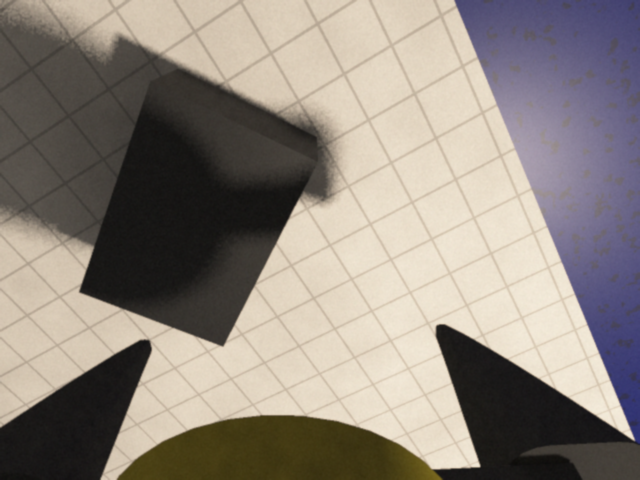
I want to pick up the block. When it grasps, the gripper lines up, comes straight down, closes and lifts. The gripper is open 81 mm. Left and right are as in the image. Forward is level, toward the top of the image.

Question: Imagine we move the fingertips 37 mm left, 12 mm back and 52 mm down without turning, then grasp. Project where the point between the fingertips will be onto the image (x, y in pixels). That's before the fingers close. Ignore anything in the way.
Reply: [203, 281]

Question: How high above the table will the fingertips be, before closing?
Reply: 11 mm

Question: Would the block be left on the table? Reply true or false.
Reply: true
